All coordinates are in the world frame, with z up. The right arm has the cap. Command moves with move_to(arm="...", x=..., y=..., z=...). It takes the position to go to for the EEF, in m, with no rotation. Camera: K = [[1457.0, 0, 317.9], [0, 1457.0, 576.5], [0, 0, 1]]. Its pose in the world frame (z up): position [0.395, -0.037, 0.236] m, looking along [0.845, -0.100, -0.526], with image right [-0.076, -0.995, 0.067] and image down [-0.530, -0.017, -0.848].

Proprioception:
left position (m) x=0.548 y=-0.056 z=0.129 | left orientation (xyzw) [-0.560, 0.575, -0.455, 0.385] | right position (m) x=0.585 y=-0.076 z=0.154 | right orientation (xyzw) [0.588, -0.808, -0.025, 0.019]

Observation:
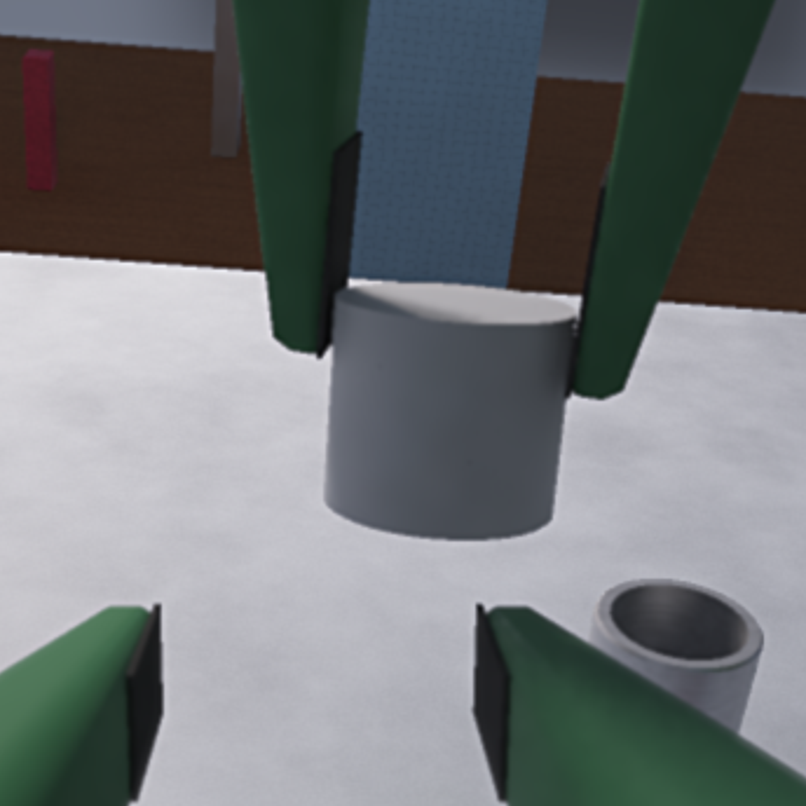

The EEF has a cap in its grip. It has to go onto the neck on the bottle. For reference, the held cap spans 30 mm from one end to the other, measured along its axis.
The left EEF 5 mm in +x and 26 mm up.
move_to(arm="left", x=0.553, y=-0.056, z=0.155)
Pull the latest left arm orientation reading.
[-0.560, 0.575, -0.455, 0.385]
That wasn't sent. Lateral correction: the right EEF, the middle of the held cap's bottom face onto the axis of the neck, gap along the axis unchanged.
move_to(arm="right", x=0.592, y=-0.119, z=0.154)
